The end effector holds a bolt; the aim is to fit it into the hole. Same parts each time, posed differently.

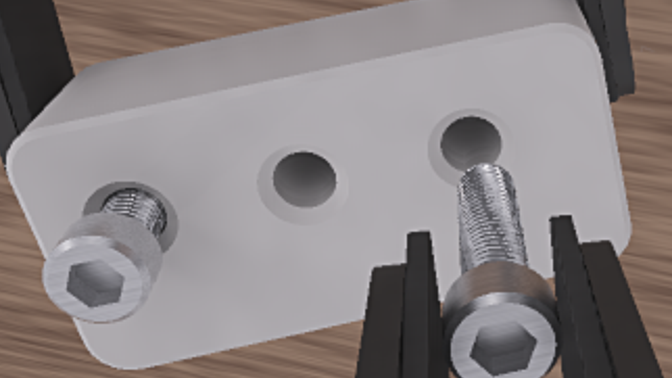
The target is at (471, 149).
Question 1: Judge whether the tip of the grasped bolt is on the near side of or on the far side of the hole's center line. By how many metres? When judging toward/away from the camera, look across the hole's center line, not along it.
Far side, 0.0031 m
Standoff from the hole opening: 0.0067 m

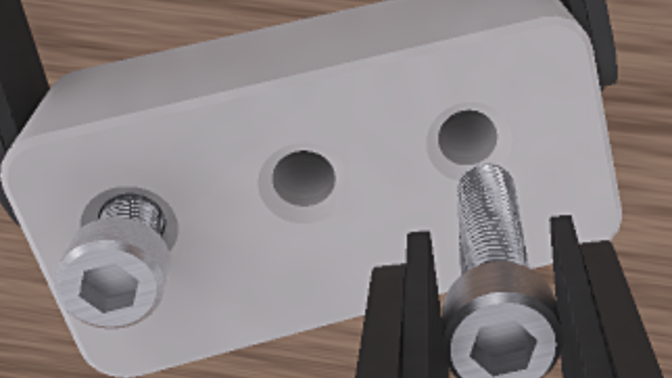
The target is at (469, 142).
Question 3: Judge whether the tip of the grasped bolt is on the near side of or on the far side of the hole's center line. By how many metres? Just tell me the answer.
Far side, 0.0028 m
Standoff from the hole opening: 0.0106 m

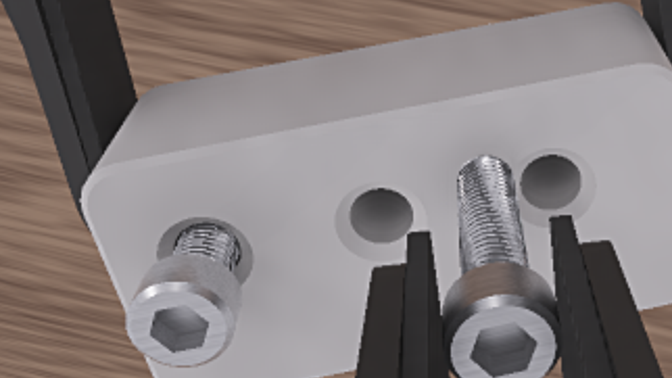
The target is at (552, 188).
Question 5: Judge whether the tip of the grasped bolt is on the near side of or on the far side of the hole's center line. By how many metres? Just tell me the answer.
Near side, 0.0030 m
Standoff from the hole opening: 0.0001 m

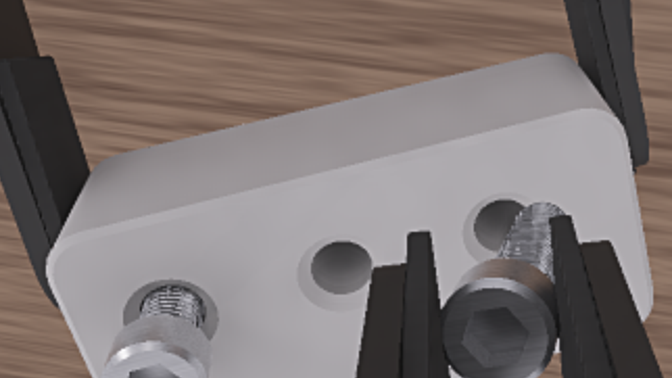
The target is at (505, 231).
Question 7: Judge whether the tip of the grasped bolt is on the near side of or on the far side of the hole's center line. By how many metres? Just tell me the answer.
Near side, 0.0023 m
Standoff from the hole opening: 0.0079 m

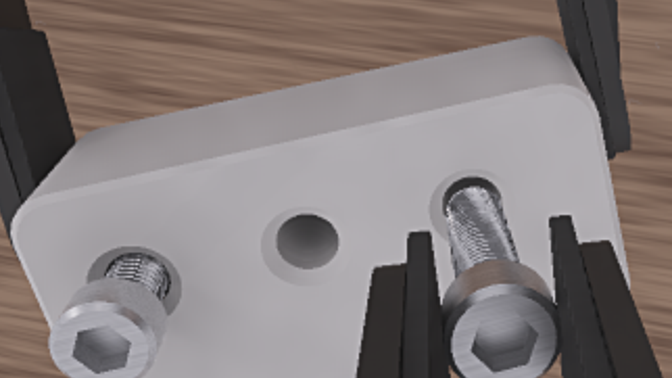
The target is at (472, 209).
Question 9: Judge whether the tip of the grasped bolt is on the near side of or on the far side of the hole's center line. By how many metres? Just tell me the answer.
Near side, 0.0018 m
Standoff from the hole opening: 0.0056 m

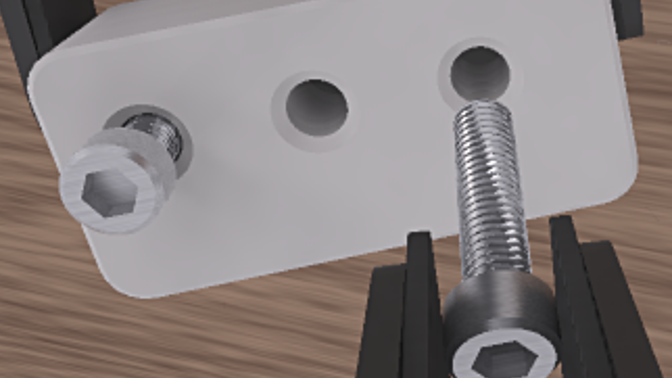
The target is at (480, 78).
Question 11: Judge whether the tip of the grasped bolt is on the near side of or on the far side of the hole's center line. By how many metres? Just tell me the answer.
Far side, 0.0015 m
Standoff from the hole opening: 0.0143 m
